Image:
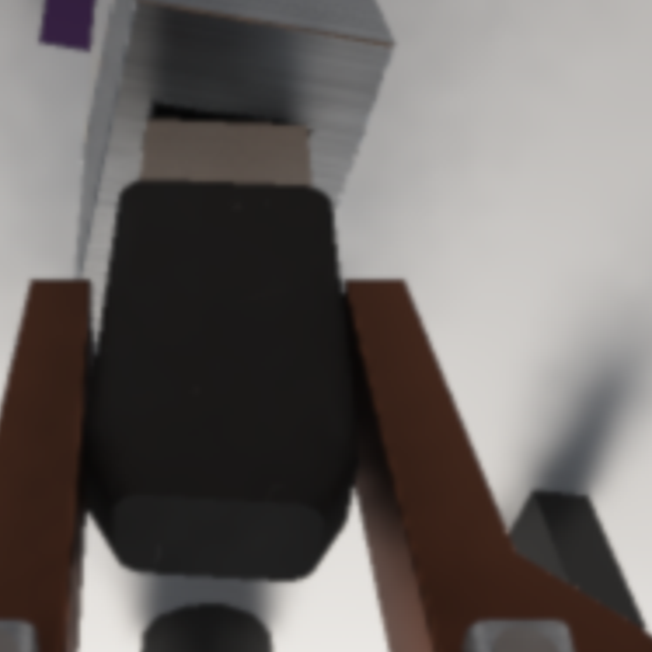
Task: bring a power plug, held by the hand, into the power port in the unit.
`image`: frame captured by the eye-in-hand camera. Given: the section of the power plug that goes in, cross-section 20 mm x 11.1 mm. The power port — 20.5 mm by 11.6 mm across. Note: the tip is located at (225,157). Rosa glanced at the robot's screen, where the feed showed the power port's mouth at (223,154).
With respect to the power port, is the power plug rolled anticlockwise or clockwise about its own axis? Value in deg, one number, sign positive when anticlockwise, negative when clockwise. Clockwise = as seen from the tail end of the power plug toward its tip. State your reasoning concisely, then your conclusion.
Across its tip, its midline runs from (147,154) to (303,160)
Matched to the power port, that would run from (148,142) to (300,172)
So it's rolled about 11° anticlockwise
Final answer: 11
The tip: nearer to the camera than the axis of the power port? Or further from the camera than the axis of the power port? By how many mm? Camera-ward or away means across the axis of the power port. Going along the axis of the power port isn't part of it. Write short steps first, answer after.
Tip at (225,157), power port at (223,154)
Gap along the axis ≈ 1.1 mm
Pushed straight in, it lands at (224,153)
Its miss has a component of 0.4 px nearer to the camera
Scale that way ≈ 6.6 px/mm
Offset = 0.4 / 6.6 = 0.1 mm
Final answer: nearer, 0.1 mm
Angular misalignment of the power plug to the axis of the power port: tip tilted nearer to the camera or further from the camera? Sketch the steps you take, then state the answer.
If it were straight, the power plug would be seen about 32° from end-on
It's seen about 36° from end-on
Its tail end leans 36 - 32 = 4° further from the camera, so its tip points nearer to the camera
Final answer: nearer
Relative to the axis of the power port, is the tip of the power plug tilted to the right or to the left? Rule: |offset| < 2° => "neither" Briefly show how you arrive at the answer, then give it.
Tip at (225,157)
50 mm back along its center line: (217,477)
If it were straight, that would be at (260,450)
The difference has a component of 46.3 px to the left
At about 11.07 px/mm, that's 46.3 / 11.07 = 4.2 mm
Its tail end leans asin(4.2 / 50) = 5° that way, so its tip points to the right
Final answer: right
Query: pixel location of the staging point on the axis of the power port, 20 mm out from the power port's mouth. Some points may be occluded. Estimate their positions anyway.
(234,245)
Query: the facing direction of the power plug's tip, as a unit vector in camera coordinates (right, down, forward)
[0.07, -0.62, 0.78]
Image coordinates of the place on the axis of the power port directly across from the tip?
(224,158)
